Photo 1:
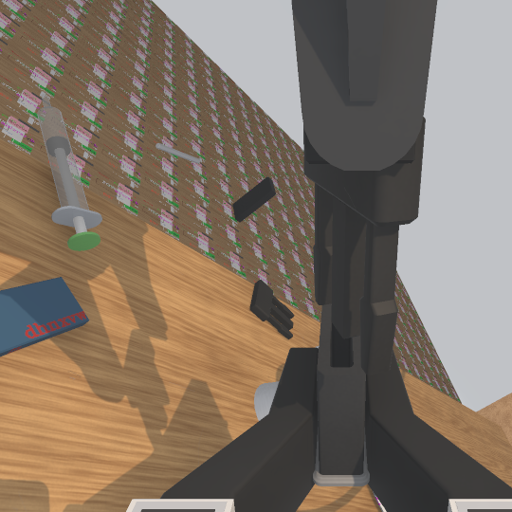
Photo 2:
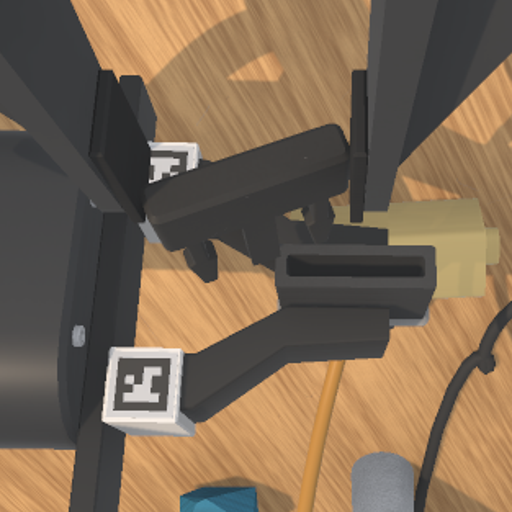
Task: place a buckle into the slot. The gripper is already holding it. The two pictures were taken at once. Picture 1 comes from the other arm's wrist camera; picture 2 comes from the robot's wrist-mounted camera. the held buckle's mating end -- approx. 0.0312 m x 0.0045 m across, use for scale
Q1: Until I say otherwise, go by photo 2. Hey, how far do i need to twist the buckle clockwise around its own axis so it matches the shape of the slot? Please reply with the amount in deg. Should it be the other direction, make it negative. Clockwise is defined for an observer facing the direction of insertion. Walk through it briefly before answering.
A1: Across its leading end, its midline runs from (201, 274) to (325, 231)
Matched to the slot, that would run from (198, 251) to (329, 253)
So it's rolled about 22° counterclockwise
Answer: 22

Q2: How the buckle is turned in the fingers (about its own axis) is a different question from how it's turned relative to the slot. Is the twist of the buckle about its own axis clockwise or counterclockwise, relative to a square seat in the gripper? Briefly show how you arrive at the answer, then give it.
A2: Across its leading end, its midline runs from (201, 274) to (325, 231)
Square in the fingers, that would run from (198, 252) to (329, 253)
So it's rolled about 21° counterclockwise
Answer: counterclockwise

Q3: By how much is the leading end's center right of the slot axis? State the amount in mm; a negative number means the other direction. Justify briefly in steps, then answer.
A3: Leading end at (263, 252), slot at (355, 265)
Gap along the axis ≈ 12.0 mm
Pushed straight in, it lands at (268, 270)
Its miss has a component of 87.4 px left
Scale that way ≈ 4.36 px/mm
Offset = 87.4 / 4.36 = 20.0 mm
Answer: -20.0

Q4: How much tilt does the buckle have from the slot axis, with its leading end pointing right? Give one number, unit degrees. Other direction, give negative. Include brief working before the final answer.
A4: Leading end at (263, 252)
30 mm back along its center line: (252, 199)
If it were straight, that would be at (249, 196)
The difference has a component of 3.0 px right
At about 5.61 px/mm, that's 3.0 / 5.61 = 0.5 mm
Its rear end leans asin(0.5 / 30) = 1° that way, so its leading end points left
Answer: -1
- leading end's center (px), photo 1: (347, 330)
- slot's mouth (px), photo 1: (341, 325)
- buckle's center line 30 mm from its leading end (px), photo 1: (351, 179)
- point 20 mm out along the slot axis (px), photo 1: (341, 251)
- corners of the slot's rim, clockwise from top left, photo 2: (286, 254), (425, 255), (425, 277), (286, 276)
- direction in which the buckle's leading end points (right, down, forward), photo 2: [-0.02, 0.31, 0.95]
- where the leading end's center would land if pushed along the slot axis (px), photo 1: (347, 380)

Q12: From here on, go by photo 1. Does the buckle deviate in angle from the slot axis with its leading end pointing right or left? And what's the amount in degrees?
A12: left, 1°
